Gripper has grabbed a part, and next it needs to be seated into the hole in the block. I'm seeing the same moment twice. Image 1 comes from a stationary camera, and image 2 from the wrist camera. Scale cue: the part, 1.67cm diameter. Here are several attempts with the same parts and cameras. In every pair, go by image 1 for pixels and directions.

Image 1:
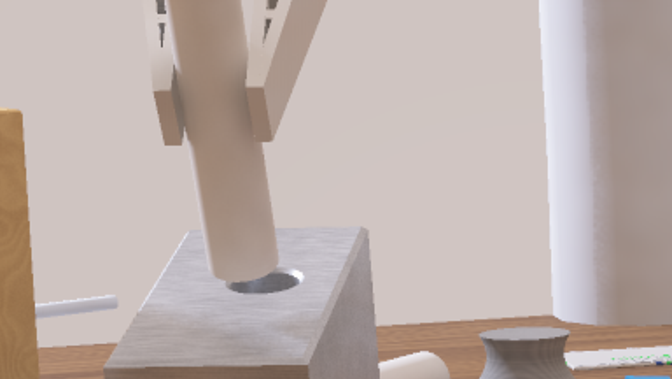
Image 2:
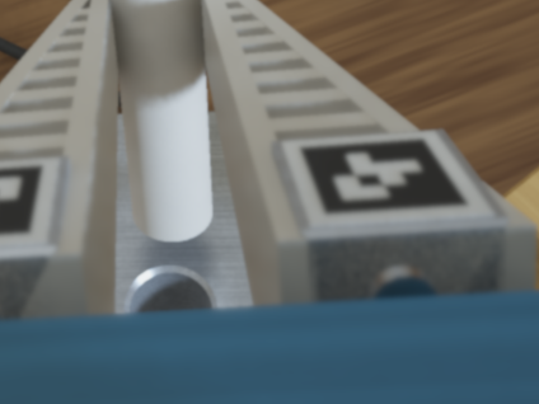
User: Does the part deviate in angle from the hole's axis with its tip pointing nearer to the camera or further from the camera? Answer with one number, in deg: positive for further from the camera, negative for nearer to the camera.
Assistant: 13

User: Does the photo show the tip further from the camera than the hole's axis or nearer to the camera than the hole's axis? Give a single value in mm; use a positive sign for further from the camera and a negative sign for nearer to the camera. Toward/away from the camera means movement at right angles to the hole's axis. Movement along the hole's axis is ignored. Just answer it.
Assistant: -15.2

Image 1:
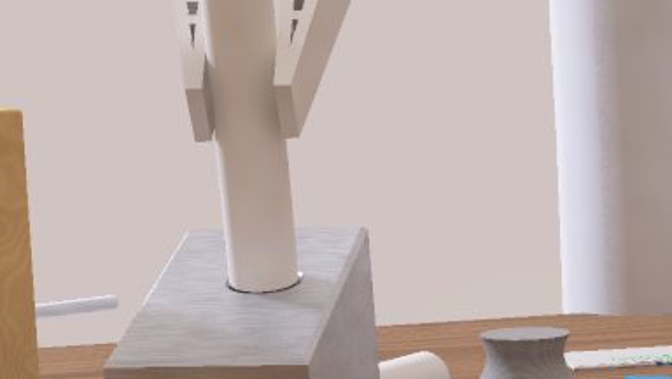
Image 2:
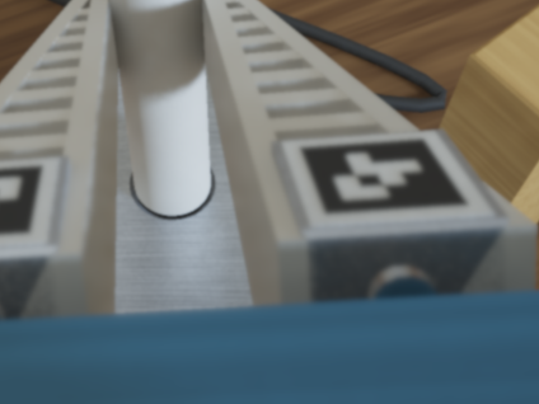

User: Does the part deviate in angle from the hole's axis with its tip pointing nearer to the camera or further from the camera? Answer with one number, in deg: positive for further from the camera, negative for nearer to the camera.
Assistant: 0

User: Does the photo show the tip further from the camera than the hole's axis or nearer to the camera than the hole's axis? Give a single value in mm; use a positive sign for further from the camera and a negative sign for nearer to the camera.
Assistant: 0.0

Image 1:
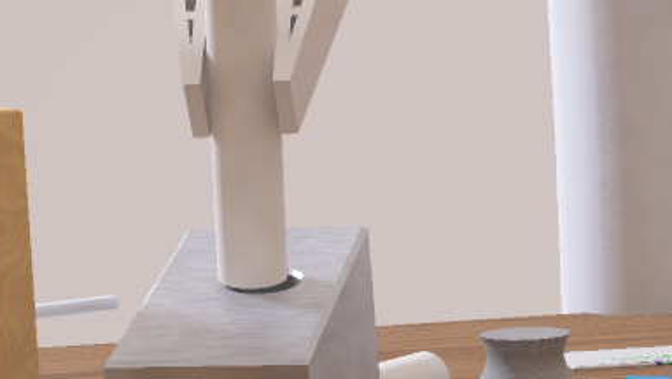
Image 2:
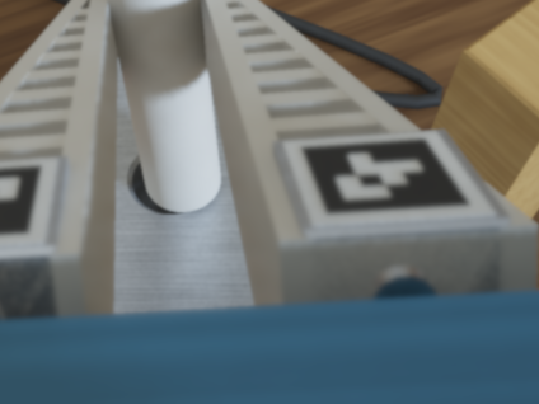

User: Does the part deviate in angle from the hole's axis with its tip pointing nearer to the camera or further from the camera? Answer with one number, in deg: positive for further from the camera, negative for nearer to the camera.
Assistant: -1

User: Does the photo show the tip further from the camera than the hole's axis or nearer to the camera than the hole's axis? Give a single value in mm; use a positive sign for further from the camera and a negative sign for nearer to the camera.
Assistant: 1.4

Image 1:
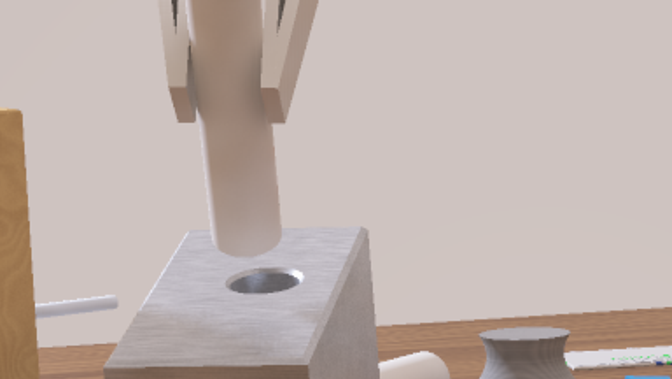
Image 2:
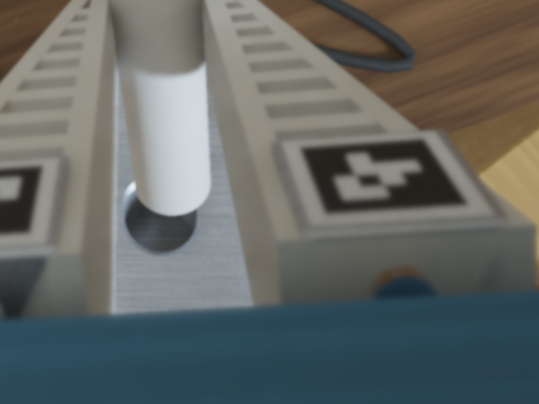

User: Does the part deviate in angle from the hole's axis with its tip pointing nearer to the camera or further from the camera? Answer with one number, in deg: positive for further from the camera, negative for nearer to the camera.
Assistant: 20

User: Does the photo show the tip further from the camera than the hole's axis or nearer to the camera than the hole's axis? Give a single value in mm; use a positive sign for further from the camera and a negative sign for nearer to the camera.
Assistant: -3.0
